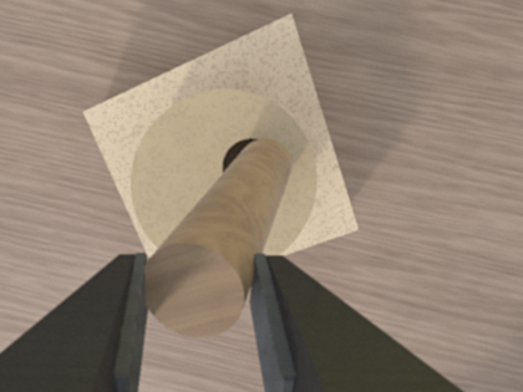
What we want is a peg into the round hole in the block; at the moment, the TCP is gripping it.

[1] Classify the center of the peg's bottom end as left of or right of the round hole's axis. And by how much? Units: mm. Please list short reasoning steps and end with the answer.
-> Tip at (264, 166), round hole at (249, 166)
Gap along the axis ≈ 3.1 mm
Pushed straight in, it lands at (263, 165)
Its miss has a component of 14.2 px right
Scale that way ≈ 2.57 px/mm
Offset = 14.2 / 2.57 = 5.5 mm
Answer: 5.5 mm right
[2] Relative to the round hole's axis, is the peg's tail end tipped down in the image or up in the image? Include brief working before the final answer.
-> Tip at (264, 166)
50 mm back along its center line: (241, 206)
If it were straight, that would be at (279, 187)
The difference has a component of 20.5 px down in the image
At about 3.45 px/mm, that's 20.5 / 3.45 = 5.9 mm
Its tail end leans asin(5.9 / 50) = 7° that way, so its tip points up in the image
Answer: down
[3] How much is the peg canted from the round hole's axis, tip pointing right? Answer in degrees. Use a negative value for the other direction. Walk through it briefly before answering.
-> Tip at (264, 166)
50 mm back along its center line: (241, 206)
If it were straight, that would be at (279, 187)
The difference has a component of 36.9 px left
At about 3.52 px/mm, that's 36.9 / 3.52 = 10.5 mm
Its tail end leans asin(10.5 / 50) = 12° that way, so its tip points right
Answer: 12
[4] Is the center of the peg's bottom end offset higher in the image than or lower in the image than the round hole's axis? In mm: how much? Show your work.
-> Tip at (264, 166), round hole at (249, 166)
Gap along the axis ≈ 3.1 mm
Pushed straight in, it lands at (263, 165)
Its miss has a component of 1.6 px up in the image
Scale that way ≈ 2.58 px/mm
Offset = 1.6 / 2.58 = 0.6 mm
Answer: 0.6 mm higher
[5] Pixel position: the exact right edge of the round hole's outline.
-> (277, 166)
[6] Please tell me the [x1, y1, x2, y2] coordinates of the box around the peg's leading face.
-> [237, 138, 292, 192]
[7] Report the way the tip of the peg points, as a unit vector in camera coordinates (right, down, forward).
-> [0.32, -0.42, 0.85]
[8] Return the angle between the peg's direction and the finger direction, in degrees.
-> 18
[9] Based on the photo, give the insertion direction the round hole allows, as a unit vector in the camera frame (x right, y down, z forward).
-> [0.11, -0.32, 0.94]
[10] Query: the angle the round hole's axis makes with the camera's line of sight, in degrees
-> 8
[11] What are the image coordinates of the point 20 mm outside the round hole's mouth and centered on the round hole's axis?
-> (252, 173)
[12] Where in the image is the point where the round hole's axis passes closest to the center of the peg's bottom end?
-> (250, 167)
